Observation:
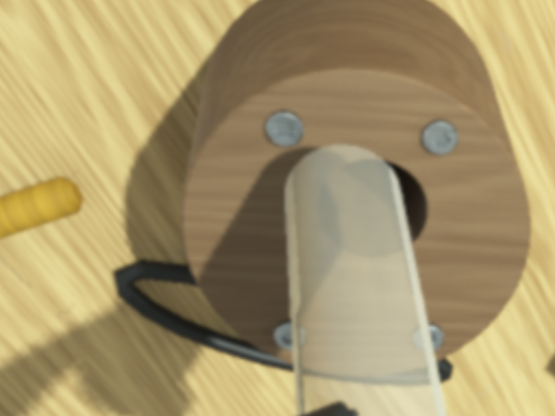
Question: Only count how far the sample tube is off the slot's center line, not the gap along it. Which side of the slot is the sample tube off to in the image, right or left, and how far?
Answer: Left, 5.5 mm
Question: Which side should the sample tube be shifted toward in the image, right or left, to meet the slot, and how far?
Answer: Right, 5.5 mm
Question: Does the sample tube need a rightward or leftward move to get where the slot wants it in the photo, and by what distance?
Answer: Rightward, 5.5 mm
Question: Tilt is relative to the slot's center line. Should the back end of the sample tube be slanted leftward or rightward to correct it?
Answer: It should be slanted leftward.
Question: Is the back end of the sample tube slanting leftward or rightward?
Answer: It slants rightward.
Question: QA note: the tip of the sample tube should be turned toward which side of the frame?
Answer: Right
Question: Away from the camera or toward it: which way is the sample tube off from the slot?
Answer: toward
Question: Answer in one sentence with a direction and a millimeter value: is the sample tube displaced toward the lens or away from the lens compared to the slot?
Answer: It is displaced 11.5 mm toward the lens.
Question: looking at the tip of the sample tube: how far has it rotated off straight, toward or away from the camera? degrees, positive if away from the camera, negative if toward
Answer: -2°
